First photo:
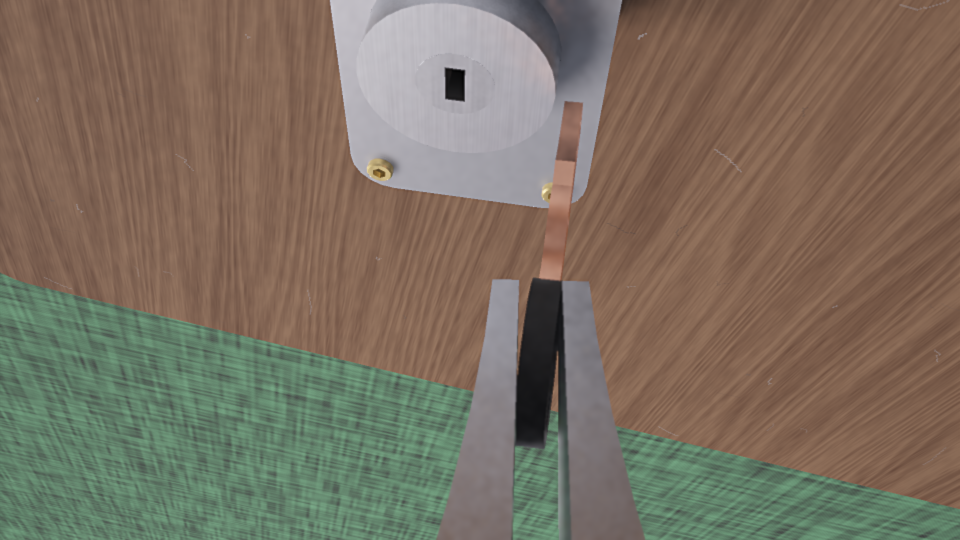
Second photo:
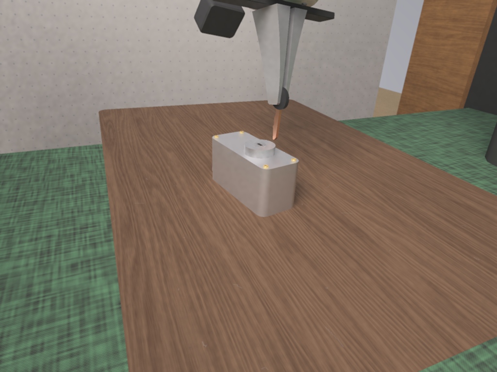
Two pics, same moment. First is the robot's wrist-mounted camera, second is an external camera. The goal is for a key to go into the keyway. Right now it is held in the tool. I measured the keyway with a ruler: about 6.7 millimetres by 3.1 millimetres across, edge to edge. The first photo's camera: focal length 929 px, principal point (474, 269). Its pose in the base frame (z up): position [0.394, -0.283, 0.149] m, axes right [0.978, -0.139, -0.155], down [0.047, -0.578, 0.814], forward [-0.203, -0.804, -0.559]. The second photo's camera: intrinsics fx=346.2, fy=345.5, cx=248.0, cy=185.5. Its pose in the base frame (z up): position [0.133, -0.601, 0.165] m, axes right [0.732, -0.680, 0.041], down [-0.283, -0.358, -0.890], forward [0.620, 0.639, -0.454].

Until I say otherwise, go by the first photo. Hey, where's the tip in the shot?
(573, 106)

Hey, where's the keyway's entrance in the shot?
(454, 84)

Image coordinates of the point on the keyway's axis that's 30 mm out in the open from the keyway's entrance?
(417, 242)

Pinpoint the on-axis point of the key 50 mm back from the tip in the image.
(530, 423)

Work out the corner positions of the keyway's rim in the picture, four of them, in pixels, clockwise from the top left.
(444, 66), (465, 69), (464, 101), (444, 99)

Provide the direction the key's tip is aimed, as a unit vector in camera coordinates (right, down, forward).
[0.16, -0.86, 0.49]

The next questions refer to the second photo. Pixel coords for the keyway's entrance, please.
(259, 144)

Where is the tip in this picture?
(274, 139)

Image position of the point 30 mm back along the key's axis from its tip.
(278, 110)

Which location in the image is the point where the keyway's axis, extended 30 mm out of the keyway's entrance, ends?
(261, 114)

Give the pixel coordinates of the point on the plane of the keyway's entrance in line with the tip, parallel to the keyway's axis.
(274, 141)

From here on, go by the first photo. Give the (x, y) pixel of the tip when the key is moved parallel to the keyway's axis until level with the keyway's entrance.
(575, 95)

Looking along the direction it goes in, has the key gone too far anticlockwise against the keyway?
Yes

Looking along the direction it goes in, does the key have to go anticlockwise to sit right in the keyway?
No

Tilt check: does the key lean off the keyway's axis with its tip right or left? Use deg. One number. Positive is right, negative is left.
0

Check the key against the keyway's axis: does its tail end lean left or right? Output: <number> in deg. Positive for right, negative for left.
0

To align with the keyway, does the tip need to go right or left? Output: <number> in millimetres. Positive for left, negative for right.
18.1

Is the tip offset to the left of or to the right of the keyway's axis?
right

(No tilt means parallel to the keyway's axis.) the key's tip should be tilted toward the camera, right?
no

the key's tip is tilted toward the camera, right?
yes

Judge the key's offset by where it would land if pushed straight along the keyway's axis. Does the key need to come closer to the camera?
No.

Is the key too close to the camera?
Yes.
